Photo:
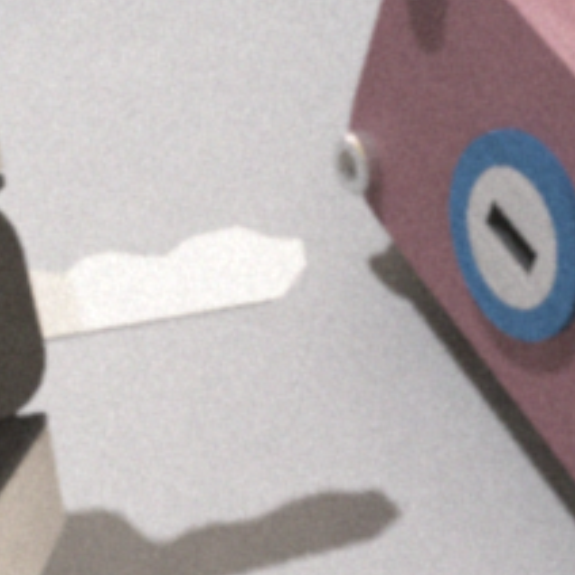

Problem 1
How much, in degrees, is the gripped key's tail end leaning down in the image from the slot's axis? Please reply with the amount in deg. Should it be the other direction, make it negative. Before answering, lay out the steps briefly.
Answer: Tip at (296,256)
20 mm back along its center line: (87,291)
If it were straight, that would be at (95,319)
The difference has a component of 28.5 px up in the image
At about 11.58 px/mm, that's 28.5 / 11.58 = 2.5 mm
Its tail end leans asin(2.5 / 20) = 7° that way, so its tip points down in the image
Answer: -7

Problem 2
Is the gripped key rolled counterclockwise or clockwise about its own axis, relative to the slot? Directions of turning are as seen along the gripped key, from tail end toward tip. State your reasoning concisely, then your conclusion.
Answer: Across its tip, its midline runs from (294,245) to (299,268)
Matched to the slot, that would run from (292,248) to (301,265)
So it's rolled about 28° clockwise
Answer: Clockwise

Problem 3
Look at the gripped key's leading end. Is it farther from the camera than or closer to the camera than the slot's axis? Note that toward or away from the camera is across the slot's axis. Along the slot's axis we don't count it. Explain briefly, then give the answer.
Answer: Tip at (296,256), slot at (511,238)
Gap along the axis ≈ 19.8 mm
Pushed straight in, it lands at (486,197)
Its miss has a component of 13.1 px farther from the camera
Scale that way ≈ 6.31 px/mm
Offset = 13.1 / 6.31 = 2.1 mm
Answer: Farther
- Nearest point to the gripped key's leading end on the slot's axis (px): (320,298)
